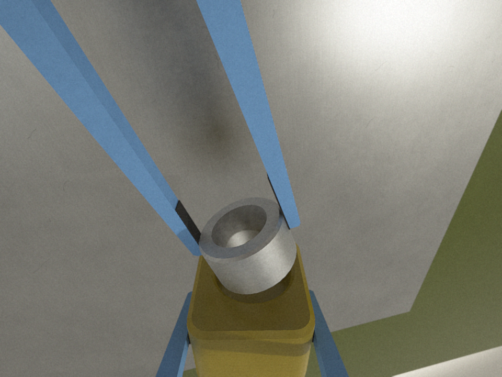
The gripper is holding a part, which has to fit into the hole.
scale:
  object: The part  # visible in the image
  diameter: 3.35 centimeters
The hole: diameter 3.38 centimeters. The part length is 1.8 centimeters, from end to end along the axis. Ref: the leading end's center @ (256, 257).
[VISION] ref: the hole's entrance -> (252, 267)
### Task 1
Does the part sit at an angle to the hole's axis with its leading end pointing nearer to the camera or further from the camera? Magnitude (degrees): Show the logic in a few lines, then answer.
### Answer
Leading end at (256, 257)
10 mm back along its center line: (246, 239)
If it were straight, that would be at (256, 238)
The difference has a component of 0.5 px nearer to the camera
At about 1.77 px/mm, that's 0.5 / 1.77 = 0.3 mm
Its rear end leans asin(0.3 / 10) = 2° that way, so its leading end points further from the camera
Answer: Further, 2°
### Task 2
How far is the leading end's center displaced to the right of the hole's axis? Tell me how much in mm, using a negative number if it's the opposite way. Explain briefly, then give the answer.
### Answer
Leading end at (256, 257), hole at (252, 267)
Gap along the axis ≈ 11.7 mm
Pushed straight in, it lands at (255, 277)
Its miss has a component of 3.0 px to the right
Scale that way ≈ 2.32 px/mm
Offset = 3.0 / 2.32 = 1.3 mm
Answer: 1.3
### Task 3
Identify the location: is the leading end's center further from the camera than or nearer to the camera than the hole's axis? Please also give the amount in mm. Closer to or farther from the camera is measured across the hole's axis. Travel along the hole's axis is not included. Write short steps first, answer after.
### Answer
Leading end at (256, 257), hole at (252, 267)
Gap along the axis ≈ 11.7 mm
Pushed straight in, it lands at (255, 277)
Its miss has a component of 9.2 px nearer to the camera
Scale that way ≈ 1.81 px/mm
Offset = 9.2 / 1.81 = 5.1 mm
Answer: Nearer, 5.1 mm
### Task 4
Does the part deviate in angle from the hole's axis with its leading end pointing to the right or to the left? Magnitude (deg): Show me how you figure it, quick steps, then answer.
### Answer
Leading end at (256, 257)
10 mm back along its center line: (246, 239)
If it were straight, that would be at (256, 238)
The difference has a component of 9.2 px to the left
At about 2.61 px/mm, that's 9.2 / 2.61 = 3.5 mm
Its rear end leans asin(3.5 / 10) = 20° that way, so its leading end points to the right
Answer: Right, 20°
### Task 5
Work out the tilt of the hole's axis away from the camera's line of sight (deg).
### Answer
43°
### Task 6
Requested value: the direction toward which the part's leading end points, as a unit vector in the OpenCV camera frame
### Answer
[0.36, 0.78, 0.51]
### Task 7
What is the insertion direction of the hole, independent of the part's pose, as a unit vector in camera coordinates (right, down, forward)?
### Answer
[0.01, 0.85, 0.52]
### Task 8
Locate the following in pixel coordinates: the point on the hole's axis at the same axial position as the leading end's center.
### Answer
(252, 248)
